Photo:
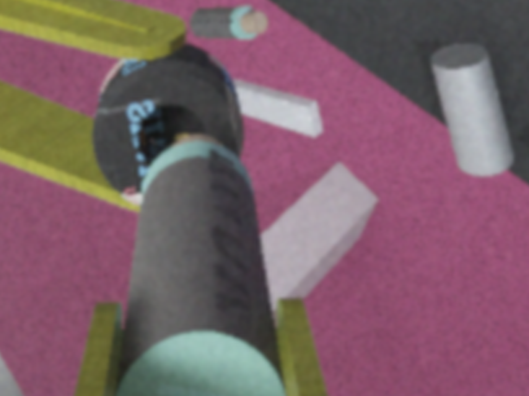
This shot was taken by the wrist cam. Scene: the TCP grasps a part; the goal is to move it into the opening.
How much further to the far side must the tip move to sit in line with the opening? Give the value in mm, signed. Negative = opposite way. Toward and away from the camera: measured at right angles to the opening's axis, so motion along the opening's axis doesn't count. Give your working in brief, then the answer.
Tip at [197, 166], opening at [171, 138]
Gap along the axis ≈ 10.2 mm
Pushed straight in, it lands at [196, 145]
Its miss has a component of 8.3 px to the far side
Scale that way ≈ 4.09 px/mm
Offset = 8.3 / 4.09 = 2.0 mm
=> -2.0
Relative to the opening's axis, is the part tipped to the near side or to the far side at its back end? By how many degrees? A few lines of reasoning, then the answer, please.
If it were straight, the part would be seen about 28° from end-on
It's seen about 26° from end-on
Its back end leans 28 - 26 = 2° to the near side, so its tip points to the far side
=> near side, 2 deg
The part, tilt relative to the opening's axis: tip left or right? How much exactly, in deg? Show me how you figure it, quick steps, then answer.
Tip at [197, 166]
50 mm back along its center line: [199, 320]
If it were straight, that would be at [208, 328]
The difference has a component of 9.0 px left
At about 6.26 px/mm, that's 9.0 / 6.26 = 1.4 mm
Its back end leans asin(1.4 / 50) = 2° that way, so its tip points right
=> right, 2 deg
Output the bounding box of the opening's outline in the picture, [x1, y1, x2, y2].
[136, 104, 205, 171]
